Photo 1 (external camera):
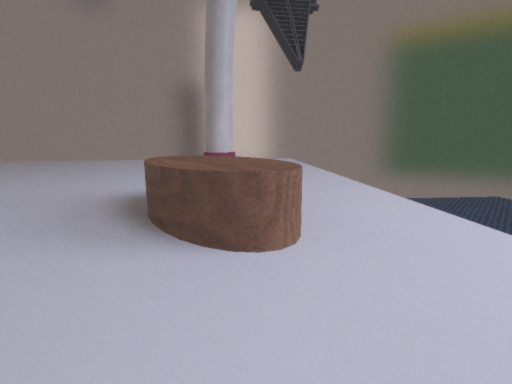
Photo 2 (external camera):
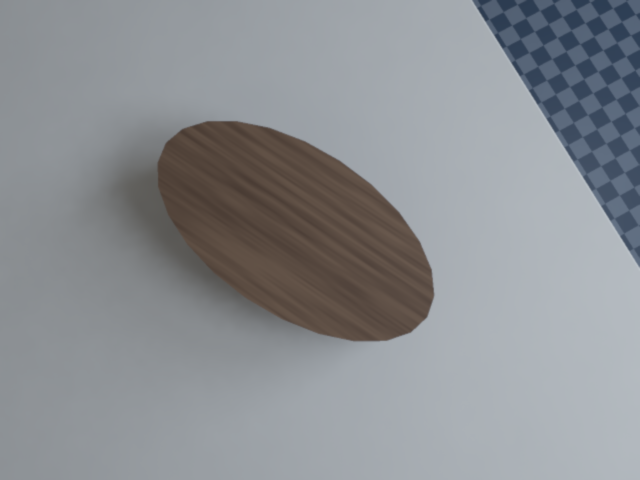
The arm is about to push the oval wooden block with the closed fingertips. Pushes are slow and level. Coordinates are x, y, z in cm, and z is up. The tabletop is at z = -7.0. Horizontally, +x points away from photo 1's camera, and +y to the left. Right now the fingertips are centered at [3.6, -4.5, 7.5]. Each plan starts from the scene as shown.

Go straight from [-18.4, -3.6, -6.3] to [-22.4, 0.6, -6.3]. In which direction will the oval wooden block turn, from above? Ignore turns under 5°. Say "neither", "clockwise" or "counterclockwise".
clockwise

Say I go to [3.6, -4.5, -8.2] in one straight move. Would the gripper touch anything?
Yes.

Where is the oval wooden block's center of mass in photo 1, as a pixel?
[213, 187]
